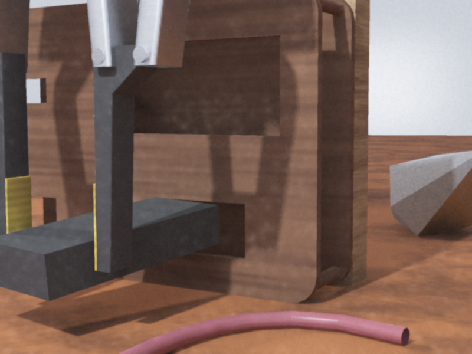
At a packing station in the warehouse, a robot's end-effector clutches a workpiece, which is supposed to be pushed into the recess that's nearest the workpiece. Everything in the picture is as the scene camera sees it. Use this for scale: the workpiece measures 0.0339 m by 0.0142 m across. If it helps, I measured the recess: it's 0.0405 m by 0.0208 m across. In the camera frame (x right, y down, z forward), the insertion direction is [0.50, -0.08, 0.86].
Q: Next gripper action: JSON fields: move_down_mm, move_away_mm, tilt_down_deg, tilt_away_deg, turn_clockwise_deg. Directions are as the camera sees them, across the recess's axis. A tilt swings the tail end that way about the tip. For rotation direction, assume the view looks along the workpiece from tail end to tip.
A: {"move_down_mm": 4.3, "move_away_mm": -1.6, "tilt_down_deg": -2, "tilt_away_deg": -13, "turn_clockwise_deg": 0}

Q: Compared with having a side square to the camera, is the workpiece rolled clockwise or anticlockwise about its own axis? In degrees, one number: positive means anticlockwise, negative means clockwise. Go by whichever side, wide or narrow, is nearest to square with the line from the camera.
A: -17
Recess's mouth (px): [198, 227]
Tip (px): [186, 219]
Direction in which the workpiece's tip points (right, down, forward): [0.66, -0.16, 0.73]
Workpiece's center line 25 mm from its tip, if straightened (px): [147, 228]
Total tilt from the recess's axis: 13°
